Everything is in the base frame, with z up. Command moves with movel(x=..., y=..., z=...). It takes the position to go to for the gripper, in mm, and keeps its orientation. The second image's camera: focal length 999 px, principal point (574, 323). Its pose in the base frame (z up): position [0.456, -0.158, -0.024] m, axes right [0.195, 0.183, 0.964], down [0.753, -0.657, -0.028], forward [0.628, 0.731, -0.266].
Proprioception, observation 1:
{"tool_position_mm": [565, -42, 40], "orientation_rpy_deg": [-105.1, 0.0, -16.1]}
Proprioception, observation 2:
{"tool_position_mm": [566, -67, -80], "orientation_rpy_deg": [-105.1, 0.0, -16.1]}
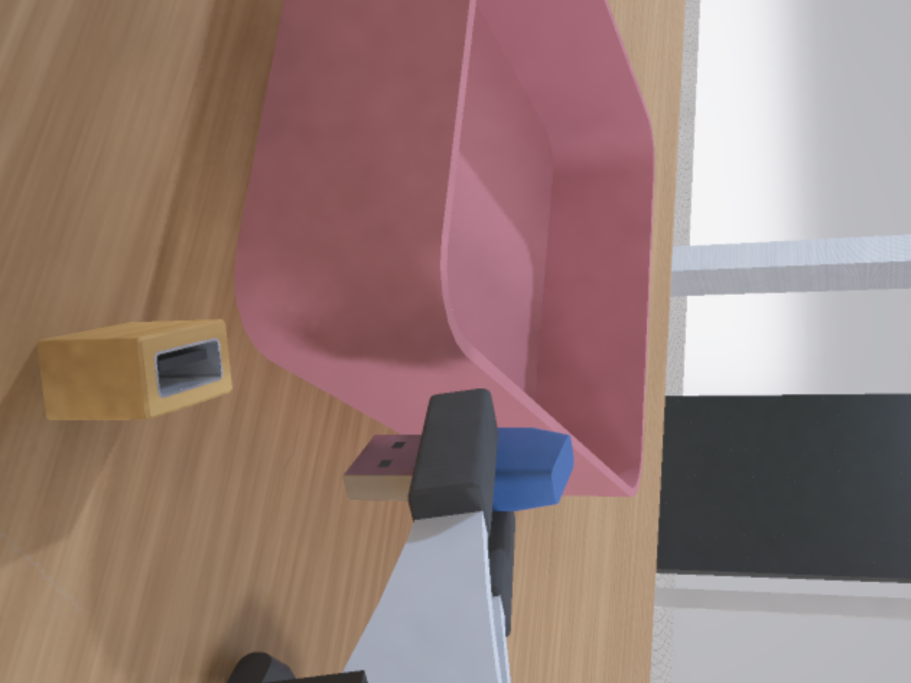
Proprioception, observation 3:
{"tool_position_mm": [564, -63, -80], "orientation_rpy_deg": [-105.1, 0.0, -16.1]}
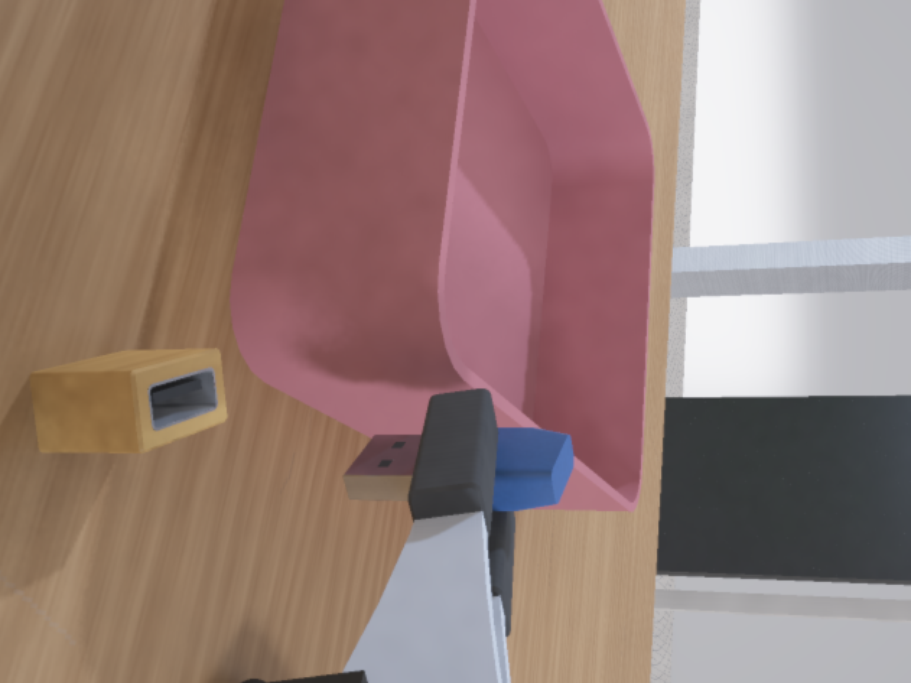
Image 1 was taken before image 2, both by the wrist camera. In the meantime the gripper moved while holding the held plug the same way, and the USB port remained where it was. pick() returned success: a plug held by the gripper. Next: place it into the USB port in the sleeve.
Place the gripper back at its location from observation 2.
movel(x=566, y=-67, z=-80)
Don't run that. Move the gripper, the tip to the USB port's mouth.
movel(x=534, y=-78, z=-88)
